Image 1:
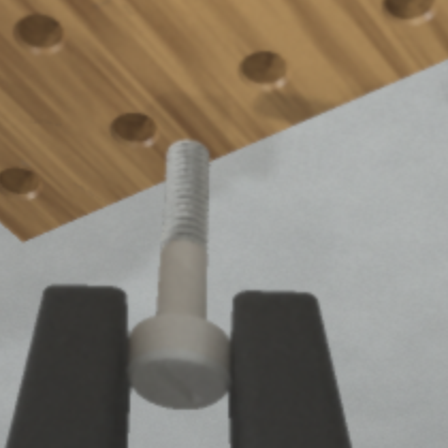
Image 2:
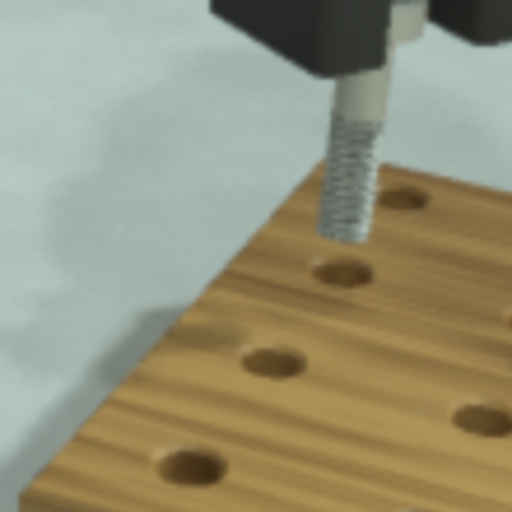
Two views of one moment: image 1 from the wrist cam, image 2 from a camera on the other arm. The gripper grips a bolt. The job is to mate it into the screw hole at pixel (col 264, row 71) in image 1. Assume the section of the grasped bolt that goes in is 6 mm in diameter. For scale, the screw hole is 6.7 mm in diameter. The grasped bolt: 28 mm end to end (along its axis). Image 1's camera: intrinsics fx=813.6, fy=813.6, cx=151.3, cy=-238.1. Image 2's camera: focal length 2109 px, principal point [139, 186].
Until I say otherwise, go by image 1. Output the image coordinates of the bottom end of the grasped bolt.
[188, 153]
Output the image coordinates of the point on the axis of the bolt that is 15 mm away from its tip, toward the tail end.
[183, 261]
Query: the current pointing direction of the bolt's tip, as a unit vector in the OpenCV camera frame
[0.08, -0.46, 0.89]
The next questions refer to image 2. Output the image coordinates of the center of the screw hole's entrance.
[271, 359]
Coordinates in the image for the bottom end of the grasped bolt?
[342, 233]
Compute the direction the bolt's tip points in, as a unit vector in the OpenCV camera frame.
[-0.08, 0.91, 0.40]
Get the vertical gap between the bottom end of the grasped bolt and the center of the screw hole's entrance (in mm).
11
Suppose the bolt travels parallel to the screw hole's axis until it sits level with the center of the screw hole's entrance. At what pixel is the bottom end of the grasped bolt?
[331, 322]
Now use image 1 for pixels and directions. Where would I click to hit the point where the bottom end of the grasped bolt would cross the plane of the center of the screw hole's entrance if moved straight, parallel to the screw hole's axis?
[189, 88]
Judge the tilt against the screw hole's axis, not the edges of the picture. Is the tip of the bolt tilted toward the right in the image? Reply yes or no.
yes
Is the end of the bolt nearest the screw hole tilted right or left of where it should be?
right
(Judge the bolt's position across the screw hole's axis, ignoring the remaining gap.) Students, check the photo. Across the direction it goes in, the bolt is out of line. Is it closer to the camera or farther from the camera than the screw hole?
Farther
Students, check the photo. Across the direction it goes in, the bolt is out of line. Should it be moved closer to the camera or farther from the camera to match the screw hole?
Closer
